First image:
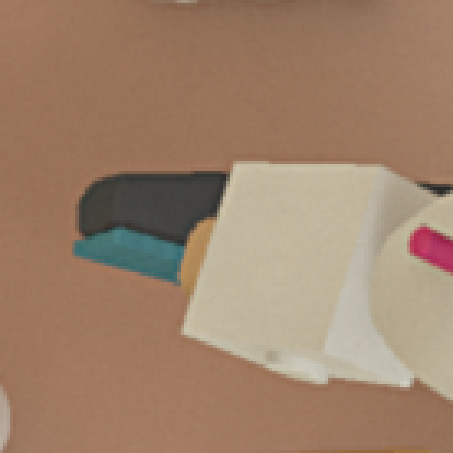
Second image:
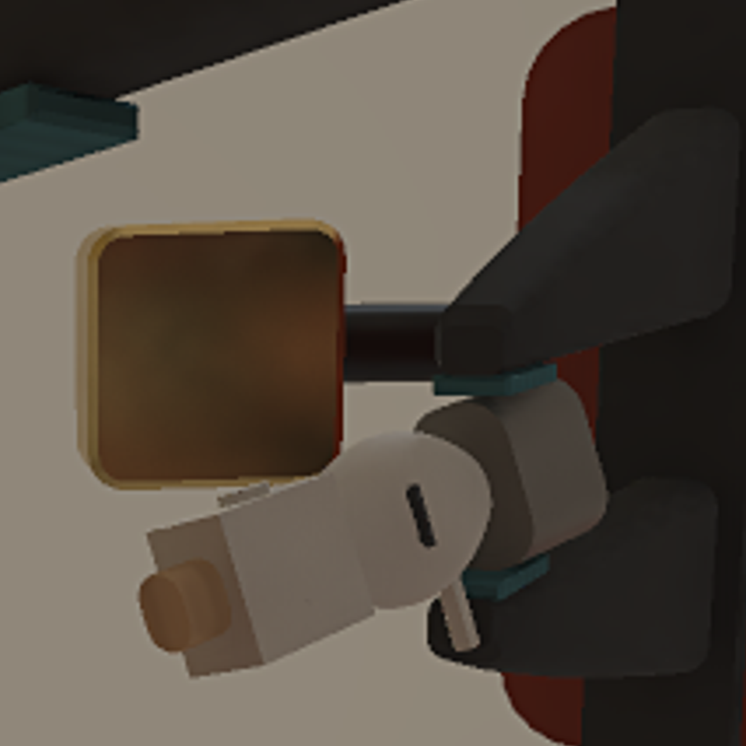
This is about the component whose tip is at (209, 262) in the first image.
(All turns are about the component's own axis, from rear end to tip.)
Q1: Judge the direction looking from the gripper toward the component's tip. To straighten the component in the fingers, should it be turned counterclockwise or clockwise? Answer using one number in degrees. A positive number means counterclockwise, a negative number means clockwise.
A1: 17
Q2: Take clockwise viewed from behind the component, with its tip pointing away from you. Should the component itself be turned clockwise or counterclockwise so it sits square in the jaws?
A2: counterclockwise
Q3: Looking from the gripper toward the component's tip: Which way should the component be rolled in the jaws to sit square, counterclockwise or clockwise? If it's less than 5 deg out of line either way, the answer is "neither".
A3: counterclockwise
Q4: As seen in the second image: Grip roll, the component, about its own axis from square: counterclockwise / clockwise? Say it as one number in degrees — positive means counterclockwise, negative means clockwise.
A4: 17
